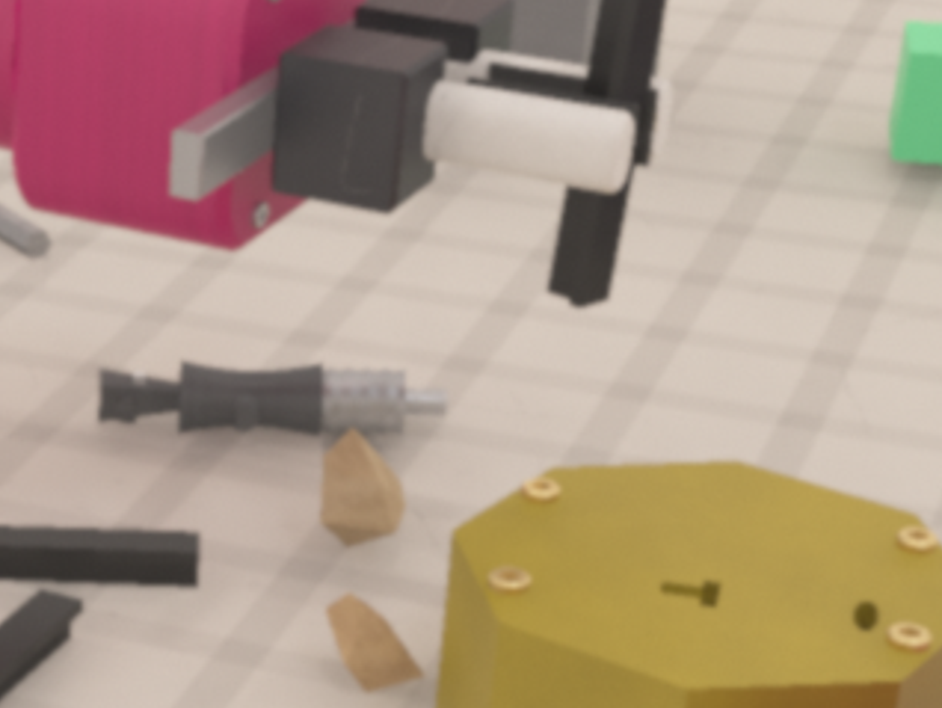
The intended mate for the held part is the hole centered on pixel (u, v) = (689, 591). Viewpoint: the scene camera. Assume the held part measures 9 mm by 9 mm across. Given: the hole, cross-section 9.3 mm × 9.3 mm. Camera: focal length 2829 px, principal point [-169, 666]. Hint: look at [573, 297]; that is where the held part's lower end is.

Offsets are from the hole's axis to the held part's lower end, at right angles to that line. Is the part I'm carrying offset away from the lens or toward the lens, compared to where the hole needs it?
It's offset away from the lens.
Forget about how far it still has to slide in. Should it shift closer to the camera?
Yes
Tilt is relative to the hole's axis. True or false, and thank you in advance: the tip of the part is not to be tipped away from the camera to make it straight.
False
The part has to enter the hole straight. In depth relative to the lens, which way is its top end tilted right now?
Away from the lens
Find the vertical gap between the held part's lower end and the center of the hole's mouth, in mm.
26 mm
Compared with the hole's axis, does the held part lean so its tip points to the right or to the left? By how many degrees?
Left, 4 deg
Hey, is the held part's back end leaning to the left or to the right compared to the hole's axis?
Right
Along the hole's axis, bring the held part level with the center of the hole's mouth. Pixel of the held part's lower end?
[558, 430]
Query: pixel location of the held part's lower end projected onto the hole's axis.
[710, 446]
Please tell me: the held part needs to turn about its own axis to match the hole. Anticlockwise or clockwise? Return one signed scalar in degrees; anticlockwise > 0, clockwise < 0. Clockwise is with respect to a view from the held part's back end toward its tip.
28
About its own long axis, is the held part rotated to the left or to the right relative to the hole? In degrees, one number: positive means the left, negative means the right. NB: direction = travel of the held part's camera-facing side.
28
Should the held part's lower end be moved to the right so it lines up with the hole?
Yes
